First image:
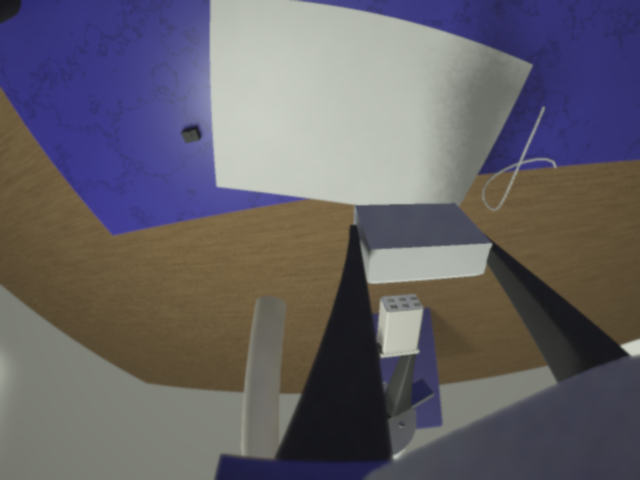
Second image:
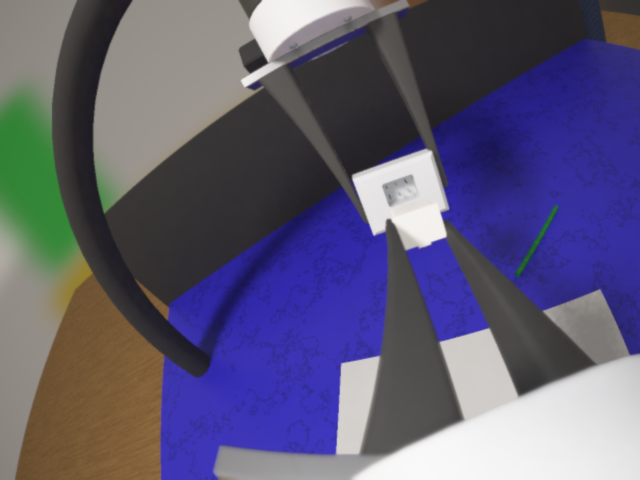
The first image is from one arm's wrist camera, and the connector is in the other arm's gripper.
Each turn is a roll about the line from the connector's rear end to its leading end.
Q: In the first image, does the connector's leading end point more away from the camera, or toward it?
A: Toward
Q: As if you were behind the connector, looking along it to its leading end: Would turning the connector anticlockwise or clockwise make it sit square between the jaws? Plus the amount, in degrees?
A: Clockwise, 21 degrees
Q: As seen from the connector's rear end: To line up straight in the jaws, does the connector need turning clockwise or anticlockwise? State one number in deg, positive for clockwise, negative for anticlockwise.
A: 21
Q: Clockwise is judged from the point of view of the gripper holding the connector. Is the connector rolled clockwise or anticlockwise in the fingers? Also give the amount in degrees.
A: Anticlockwise, 21 degrees
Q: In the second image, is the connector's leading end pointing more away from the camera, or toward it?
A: Away
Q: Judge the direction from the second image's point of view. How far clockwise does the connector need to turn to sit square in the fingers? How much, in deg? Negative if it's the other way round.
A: 21
